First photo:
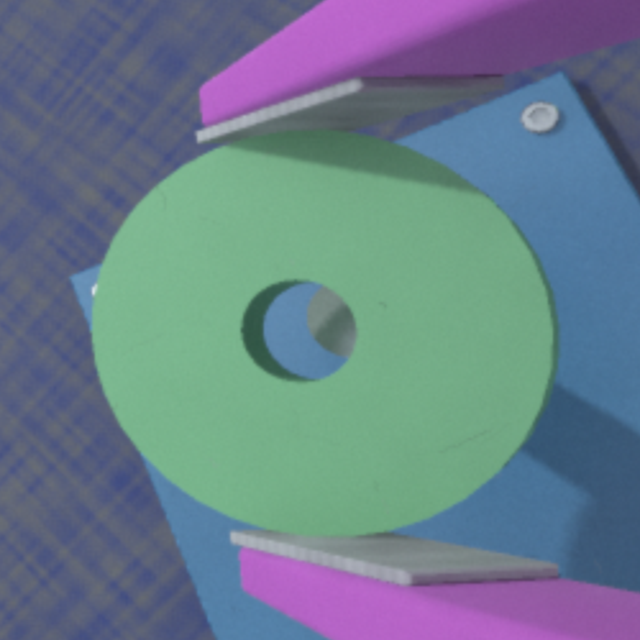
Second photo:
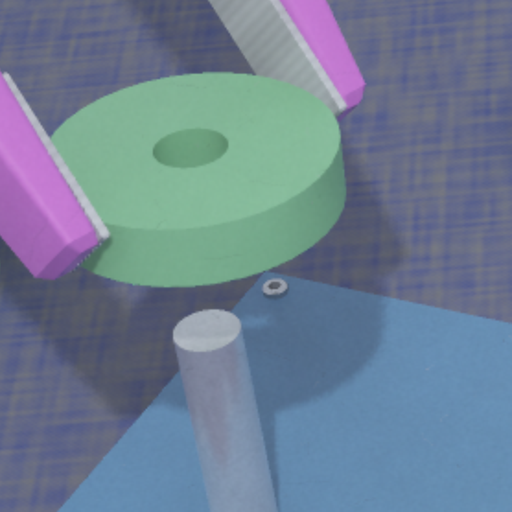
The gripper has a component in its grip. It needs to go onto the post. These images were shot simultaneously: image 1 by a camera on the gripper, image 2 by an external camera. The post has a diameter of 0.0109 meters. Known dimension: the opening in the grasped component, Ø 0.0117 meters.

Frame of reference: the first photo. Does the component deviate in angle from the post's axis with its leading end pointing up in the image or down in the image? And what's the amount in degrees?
Up, 4°
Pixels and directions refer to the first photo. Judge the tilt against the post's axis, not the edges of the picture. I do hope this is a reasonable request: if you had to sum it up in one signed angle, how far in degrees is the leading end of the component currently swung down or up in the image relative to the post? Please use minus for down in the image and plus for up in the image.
+4°
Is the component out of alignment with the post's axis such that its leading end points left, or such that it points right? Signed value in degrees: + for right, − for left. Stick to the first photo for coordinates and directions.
0
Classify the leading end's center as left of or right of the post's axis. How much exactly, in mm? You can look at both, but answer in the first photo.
0.0 mm
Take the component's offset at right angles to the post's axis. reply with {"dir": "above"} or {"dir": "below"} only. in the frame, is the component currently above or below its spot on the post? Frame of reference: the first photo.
{"dir": "below"}
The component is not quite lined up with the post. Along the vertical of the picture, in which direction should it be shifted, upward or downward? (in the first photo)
Upward
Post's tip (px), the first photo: (352, 317)
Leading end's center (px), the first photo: (317, 330)
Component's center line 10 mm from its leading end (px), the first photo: (298, 330)
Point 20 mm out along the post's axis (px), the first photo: (319, 305)
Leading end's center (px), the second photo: (198, 205)
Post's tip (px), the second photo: (206, 330)
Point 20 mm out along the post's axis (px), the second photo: (185, 228)
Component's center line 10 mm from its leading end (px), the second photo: (190, 150)
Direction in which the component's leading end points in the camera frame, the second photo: [0.08, 0.83, 0.55]
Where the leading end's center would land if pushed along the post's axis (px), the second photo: (221, 320)
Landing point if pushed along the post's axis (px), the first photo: (355, 340)
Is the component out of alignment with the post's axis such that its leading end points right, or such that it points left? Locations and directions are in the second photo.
Left
